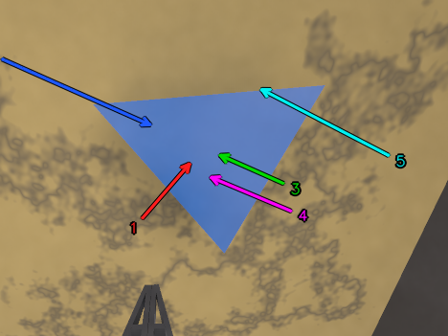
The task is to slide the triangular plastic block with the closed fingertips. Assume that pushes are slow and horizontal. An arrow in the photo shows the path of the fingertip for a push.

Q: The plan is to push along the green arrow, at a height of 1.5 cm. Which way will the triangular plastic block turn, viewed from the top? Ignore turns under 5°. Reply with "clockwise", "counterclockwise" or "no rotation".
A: no rotation
